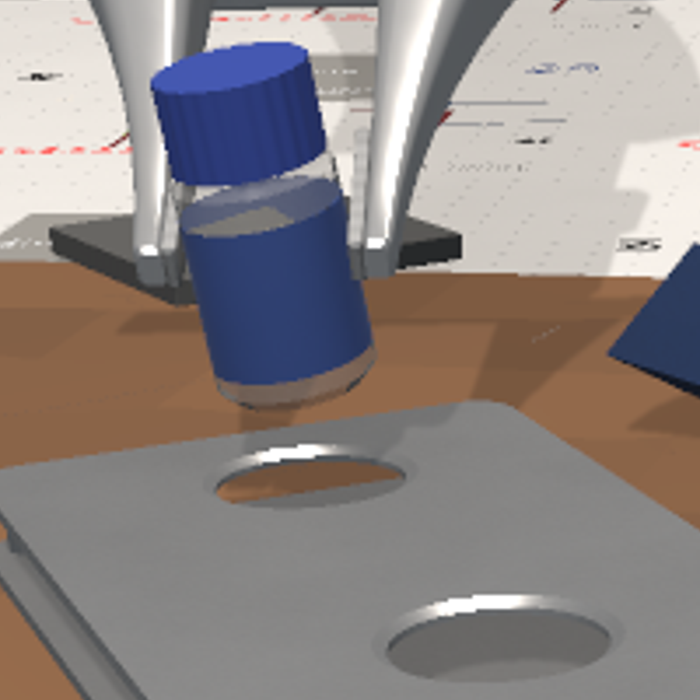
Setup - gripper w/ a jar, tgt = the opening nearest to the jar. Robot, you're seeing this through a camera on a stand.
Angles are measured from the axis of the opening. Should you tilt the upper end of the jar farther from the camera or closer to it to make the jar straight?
farther
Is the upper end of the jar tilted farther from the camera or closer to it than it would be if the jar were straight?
closer
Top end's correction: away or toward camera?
away
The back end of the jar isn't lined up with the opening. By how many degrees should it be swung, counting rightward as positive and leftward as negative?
+8°
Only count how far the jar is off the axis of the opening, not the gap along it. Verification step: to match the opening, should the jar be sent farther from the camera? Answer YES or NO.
NO
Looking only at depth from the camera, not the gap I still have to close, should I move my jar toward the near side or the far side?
Toward the near side.
